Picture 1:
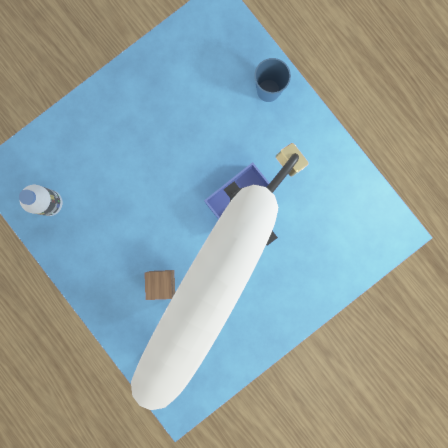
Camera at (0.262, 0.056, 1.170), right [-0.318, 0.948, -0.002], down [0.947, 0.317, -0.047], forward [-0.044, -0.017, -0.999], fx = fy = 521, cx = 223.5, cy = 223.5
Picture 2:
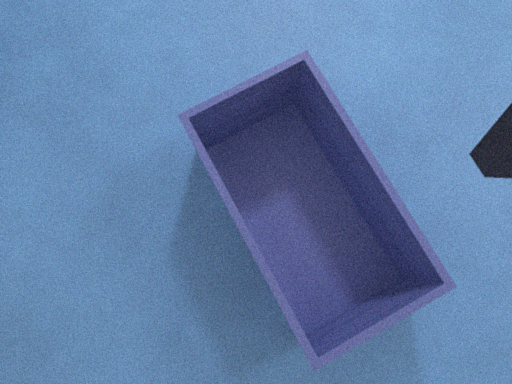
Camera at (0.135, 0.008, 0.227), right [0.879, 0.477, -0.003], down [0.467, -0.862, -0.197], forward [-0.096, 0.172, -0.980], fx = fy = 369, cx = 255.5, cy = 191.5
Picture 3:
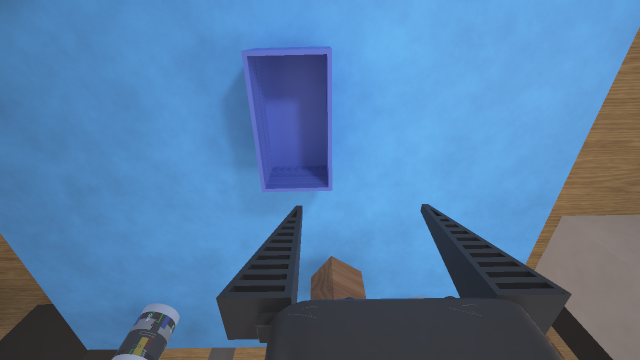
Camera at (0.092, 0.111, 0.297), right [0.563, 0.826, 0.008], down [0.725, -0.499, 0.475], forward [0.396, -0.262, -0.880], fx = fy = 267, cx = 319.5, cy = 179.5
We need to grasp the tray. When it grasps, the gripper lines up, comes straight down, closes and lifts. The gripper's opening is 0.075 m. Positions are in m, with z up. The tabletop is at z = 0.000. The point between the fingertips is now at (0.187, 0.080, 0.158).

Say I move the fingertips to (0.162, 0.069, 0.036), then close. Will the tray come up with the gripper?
Yes
